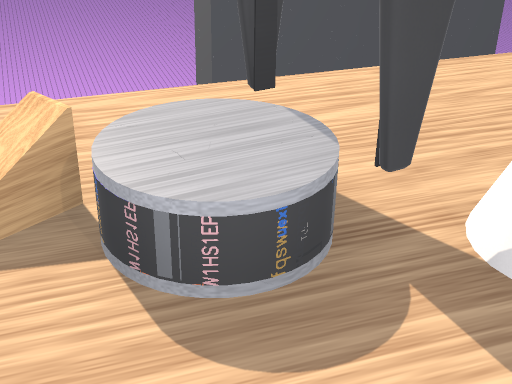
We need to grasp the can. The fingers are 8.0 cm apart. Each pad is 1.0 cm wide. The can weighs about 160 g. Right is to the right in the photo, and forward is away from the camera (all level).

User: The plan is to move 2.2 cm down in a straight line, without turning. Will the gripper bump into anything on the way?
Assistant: No
